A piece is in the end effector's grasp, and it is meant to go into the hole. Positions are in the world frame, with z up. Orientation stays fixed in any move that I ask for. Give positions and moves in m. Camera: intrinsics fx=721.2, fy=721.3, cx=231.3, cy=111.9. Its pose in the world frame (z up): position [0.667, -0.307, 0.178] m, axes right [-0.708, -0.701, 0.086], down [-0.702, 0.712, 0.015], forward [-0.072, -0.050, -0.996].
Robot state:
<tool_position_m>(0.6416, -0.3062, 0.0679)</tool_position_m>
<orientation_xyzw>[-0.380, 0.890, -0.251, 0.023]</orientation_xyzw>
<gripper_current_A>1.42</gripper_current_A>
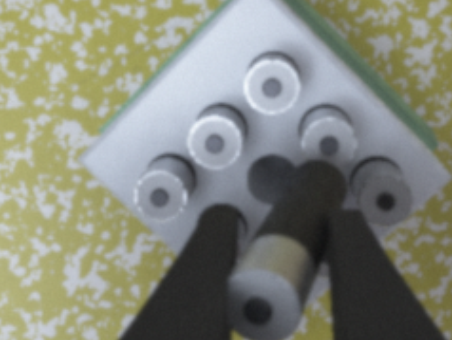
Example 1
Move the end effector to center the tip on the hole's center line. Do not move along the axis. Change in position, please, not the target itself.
(0.0028, 0.0091, -0.0021)

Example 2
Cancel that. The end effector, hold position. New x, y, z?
(0.6416, -0.3062, 0.0679)
